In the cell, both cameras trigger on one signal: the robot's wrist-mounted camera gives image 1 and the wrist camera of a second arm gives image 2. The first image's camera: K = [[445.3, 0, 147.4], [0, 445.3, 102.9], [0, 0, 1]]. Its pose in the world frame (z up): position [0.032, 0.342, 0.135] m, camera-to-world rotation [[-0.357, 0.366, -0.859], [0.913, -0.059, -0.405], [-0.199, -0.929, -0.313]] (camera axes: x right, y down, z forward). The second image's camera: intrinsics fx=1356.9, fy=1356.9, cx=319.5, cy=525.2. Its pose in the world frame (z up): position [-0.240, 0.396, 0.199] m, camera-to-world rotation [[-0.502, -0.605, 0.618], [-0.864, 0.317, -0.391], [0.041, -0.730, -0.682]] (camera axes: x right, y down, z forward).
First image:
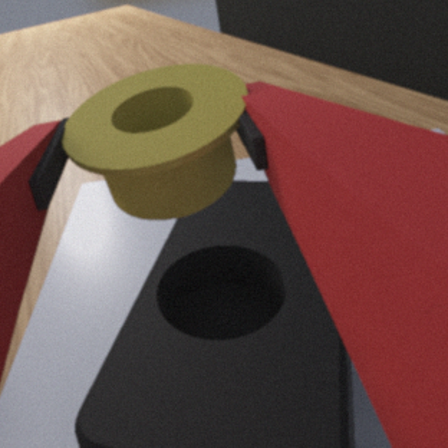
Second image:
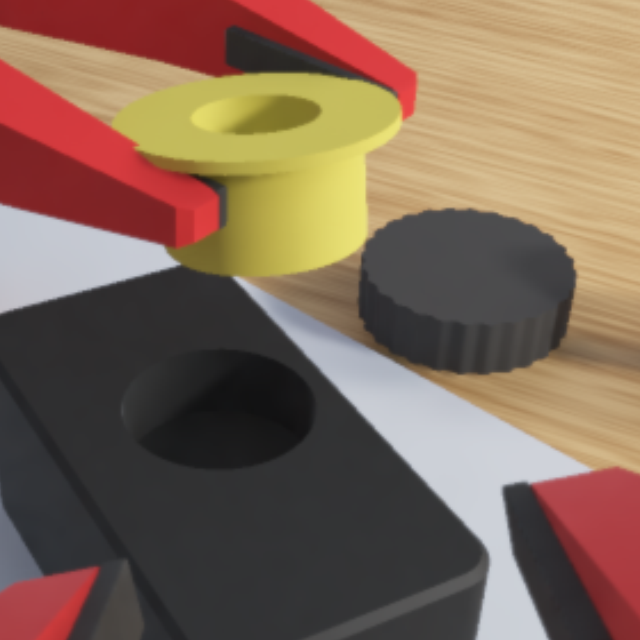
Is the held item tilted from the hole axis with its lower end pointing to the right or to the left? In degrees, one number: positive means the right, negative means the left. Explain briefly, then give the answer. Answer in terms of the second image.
Lower end at (265, 235)
20 mm back along its center line: (256, 116)
If it were straight, that would be at (267, 124)
The difference has a component of 10.2 px to the left
At about 6.31 px/mm, that's 10.2 / 6.31 = 1.6 mm
Its top leans asin(1.6 / 20) = 5° that way, so its lower end points to the right
Answer: 5
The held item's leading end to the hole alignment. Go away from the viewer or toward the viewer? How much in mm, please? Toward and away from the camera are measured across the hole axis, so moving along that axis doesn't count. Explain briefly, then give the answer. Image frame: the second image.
The second image: lower end at (265, 235), hole at (219, 406)
The first image: lower end at (172, 173), hole at (219, 286)
Let g be the gap along the axis, d the offset away from the second image's camera, and s the offset to the right in the second image
s ≈ 8.0 mm
In the second image it looks 28.5 mm out along the axis: 0.79 g + 0.62 d - 0.01 s = 28.5
In the first image it looks 29.0 mm out along the axis: 0.75 g - 0.44 d + 0.49 s = 29.0
Solving: g = 34.6 mm, d = 2.0 mm
Answer: 2.0 mm toward
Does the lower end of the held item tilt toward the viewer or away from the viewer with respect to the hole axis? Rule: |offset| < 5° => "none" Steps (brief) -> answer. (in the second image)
If it were straight, the held item would be seen about 59° from end-on
It's seen about 69° from end-on
Its top leans 69 - 59 = 10° away from the viewer, so its lower end points toward the viewer
Answer: toward
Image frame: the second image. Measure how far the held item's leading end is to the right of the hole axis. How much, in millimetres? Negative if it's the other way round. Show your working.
Lower end at (265, 235), hole at (219, 406)
Gap along the axis ≈ 34.7 mm
Pushed straight in, it lands at (262, 400)
Its miss has a component of 43.3 px to the right
Scale that way ≈ 5.43 px/mm
Offset = 43.3 / 5.43 = 8.0 mm
Answer: 8.0
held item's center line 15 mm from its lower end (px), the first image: (157, 126)
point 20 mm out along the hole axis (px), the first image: (208, 226)
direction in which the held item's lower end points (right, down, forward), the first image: [0.27, 0.85, 0.46]
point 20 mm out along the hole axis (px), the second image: (218, 315)
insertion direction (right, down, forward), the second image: [-0.04, 0.73, 0.68]
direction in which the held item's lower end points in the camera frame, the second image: [0.05, 0.83, 0.55]
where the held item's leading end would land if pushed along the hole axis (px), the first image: (193, 278)
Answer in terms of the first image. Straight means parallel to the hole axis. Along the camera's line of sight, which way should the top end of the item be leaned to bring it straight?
Away from the camera
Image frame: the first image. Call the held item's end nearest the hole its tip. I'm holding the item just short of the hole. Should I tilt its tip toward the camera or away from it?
Toward the camera.
